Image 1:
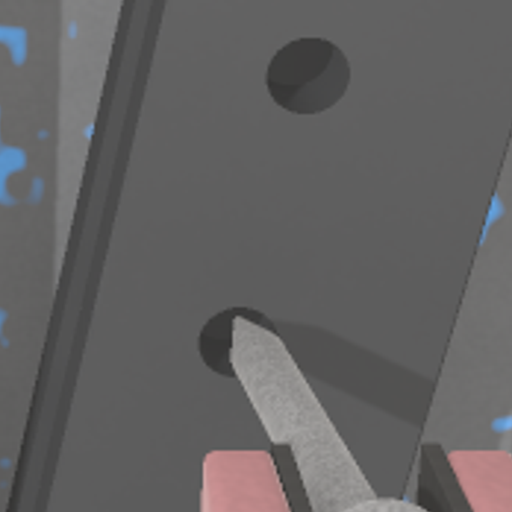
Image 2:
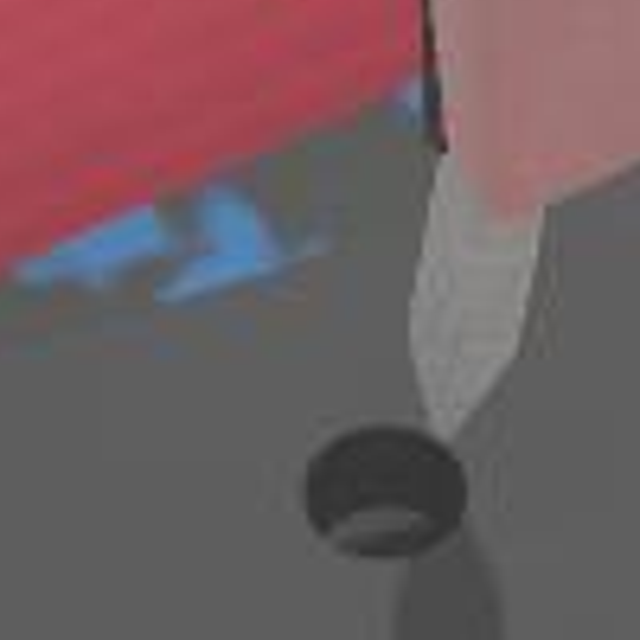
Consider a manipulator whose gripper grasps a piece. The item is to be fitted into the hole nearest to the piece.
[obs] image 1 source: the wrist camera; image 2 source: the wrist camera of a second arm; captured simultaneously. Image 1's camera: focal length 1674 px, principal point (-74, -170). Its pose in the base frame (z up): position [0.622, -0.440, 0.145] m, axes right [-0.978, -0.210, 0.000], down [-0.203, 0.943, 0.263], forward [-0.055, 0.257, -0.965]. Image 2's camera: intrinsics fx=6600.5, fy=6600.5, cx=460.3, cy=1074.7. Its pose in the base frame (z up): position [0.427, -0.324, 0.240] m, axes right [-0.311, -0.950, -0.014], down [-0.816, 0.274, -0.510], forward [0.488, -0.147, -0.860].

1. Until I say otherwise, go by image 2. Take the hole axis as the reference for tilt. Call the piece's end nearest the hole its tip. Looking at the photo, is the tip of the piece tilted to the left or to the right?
To the left.
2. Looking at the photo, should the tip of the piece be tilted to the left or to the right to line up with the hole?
To the right.
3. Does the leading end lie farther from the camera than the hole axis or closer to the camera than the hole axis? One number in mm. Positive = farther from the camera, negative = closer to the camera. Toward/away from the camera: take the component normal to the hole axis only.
+1.8
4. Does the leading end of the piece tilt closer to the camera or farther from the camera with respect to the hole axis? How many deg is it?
0 degrees
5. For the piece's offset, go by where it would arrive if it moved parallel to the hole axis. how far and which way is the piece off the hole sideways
2.5 mm right
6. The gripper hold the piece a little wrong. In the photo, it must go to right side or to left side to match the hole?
Left side
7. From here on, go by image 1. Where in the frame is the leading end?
(237, 320)
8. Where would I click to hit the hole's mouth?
(238, 342)
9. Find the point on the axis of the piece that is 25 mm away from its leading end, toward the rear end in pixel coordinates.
(326, 475)
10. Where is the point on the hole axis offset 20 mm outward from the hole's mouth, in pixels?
(286, 493)
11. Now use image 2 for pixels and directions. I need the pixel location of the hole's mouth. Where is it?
(385, 492)
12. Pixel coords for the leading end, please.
(442, 434)
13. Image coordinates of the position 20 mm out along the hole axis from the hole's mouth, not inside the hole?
(372, 188)
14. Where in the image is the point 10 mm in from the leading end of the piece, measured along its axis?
(472, 285)
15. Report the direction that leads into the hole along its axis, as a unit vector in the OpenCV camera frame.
[0.01, 0.51, 0.86]
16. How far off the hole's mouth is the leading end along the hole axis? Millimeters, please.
1.4 mm
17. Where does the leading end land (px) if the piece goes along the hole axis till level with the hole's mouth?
(443, 454)
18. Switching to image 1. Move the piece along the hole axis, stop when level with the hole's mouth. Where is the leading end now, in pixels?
(235, 311)
